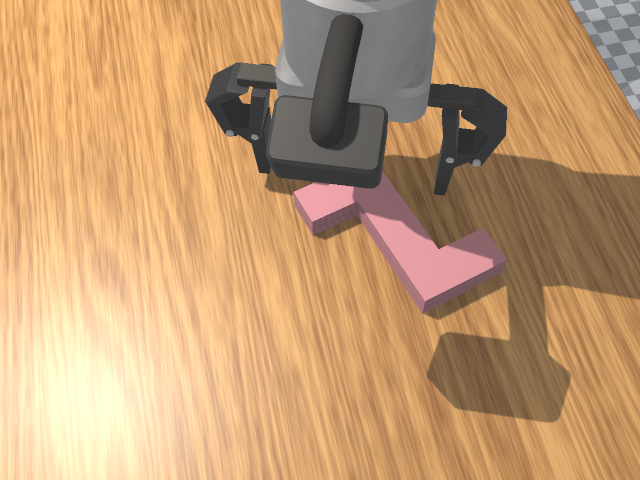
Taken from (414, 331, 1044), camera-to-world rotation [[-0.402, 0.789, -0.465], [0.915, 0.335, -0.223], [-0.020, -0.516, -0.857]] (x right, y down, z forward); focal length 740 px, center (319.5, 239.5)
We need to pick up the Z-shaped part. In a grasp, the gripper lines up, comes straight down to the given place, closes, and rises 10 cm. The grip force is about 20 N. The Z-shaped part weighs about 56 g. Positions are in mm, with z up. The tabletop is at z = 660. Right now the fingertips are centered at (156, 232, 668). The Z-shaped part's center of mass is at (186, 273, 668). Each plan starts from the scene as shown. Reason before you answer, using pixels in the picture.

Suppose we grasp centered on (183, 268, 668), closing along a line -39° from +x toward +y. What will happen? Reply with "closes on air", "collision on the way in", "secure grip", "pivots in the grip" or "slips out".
Open fingertips: (314, 259) and (464, 191)
Their height above the table: 8 mm
Way in: clear.
The fingers overlap it by 7 mm from their tips.
Width at the pads: 24 mm
Once gripped, the pads press on it head-on.
Weight: about 56 g
Center of mass: (396, 231), 6 mm horizontally from the middle of where it's gripped
The pads can hold that.
Answer: secure grip

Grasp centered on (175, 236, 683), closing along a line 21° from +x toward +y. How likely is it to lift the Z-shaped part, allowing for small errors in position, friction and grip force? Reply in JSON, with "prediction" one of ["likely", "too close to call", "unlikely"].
Open fingertips: (345, 258) and (349, 116)
Their height above the table: 23 mm
Way in: clear.
Between the pads: nothing. They close 8 mm short of it.
Answer: {"prediction": "unlikely"}

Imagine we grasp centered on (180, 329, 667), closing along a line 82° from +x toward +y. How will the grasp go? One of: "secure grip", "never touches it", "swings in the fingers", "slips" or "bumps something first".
Open fingertips: (412, 217) and (574, 296)
Their height above the table: 7 mm
Way in: a finger hits the Z-shaped part at (396, 216).
Answer: bumps something first

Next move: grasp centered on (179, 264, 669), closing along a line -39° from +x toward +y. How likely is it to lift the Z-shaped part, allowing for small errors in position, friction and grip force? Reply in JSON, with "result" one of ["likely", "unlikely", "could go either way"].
Open fingertips: (309, 250) and (458, 184)
Their height above the table: 9 mm
Way in: clear.
The fingers overlap it by 7 mm from their tips.
Width at the pads: 24 mm
Once gripped, the pads press on it head-on.
Weight: about 56 g
Center of mass: (396, 231), 12 mm horizontally from the middle of where it's gripped
The pads can hold that.
Answer: {"result": "likely"}

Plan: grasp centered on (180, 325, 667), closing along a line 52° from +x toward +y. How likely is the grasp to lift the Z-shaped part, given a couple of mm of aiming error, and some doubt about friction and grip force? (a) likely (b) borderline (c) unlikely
Open fingertips: (436, 190) and (536, 325)
Their height above the table: 7 mm
Way in: clear.
The fingers overlap it by 8 mm from their tips.
Width at the pads: 23 mm
Once gripped, the pads press on it head-on.
Weight: about 56 g
Center of mass: (396, 231), 54 mm horizontally from the middle of where it's gripped
The pads can hold that.
Answer: a

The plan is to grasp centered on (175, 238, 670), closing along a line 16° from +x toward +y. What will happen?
Open fingertips: (340, 270) and (358, 132)
Their height above the table: 10 mm
Way in: clear.
The fingers overlap it by 6 mm from their tips.
Width at the pads: 42 mm
Once gripped, the pads press on it about 15° from head-on.
Weight: about 56 g
Center of mass: (396, 231), 39 mm horizontally from the middle of where it's gripped
The pads can hold that.
Answer: It's held firmly, and lifts cleanly.
